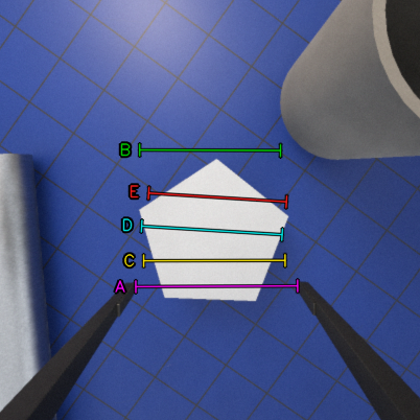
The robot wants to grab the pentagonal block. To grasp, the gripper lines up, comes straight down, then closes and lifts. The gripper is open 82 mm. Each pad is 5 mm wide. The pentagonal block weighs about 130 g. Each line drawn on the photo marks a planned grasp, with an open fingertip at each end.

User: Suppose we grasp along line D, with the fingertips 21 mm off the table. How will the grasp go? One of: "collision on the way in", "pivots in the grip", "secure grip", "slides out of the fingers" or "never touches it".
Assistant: secure grip
